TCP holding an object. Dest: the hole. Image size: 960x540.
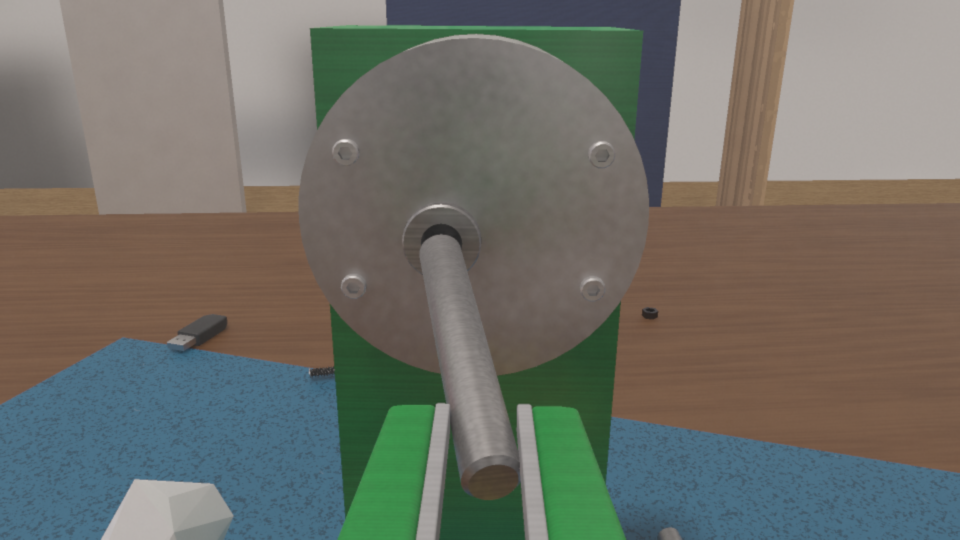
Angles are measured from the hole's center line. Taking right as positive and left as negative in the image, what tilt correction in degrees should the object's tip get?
12°
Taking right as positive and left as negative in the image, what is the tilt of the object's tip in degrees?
-12°
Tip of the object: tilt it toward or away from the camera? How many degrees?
Away, 10°
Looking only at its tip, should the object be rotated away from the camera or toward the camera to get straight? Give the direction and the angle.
Away from the camera, 10°
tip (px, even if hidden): (439, 250)
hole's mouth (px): (441, 243)
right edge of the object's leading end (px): (456, 252)
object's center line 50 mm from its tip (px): (477, 414)
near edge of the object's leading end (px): (443, 236)
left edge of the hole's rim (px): (421, 239)
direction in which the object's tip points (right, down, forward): [-0.17, -0.53, 0.83]
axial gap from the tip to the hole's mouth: 5.1 mm
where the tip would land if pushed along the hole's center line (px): (441, 243)
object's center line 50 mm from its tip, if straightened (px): (418, 358)
